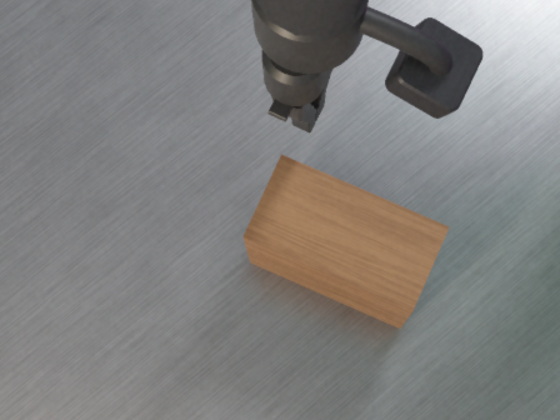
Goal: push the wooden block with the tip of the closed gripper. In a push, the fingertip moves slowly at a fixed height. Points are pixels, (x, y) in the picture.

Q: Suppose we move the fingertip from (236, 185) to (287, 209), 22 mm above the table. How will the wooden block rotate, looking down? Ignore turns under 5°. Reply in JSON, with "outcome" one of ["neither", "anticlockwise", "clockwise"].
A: {"outcome": "neither"}
